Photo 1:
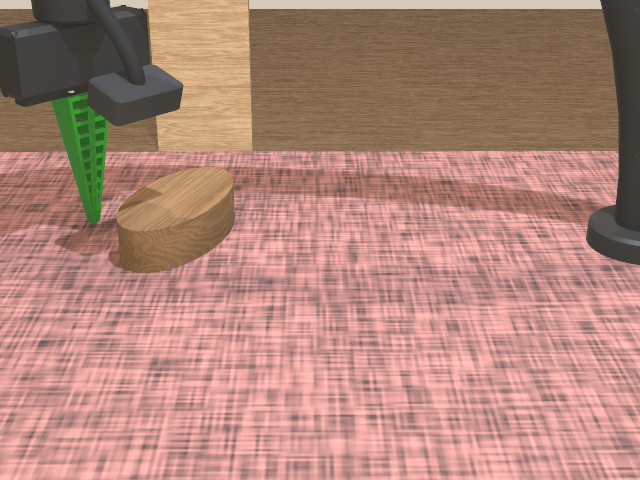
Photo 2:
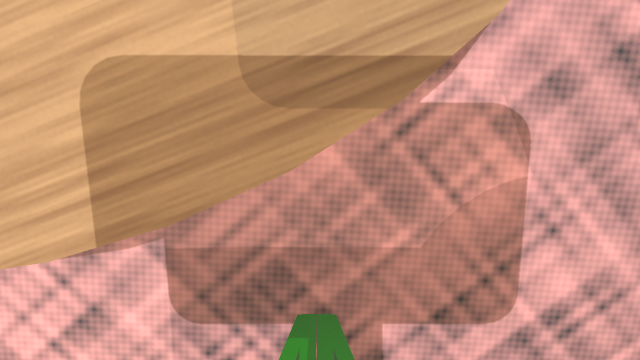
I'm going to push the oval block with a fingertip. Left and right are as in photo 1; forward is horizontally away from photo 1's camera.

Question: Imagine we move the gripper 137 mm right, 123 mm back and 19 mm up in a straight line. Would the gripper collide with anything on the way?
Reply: Yes
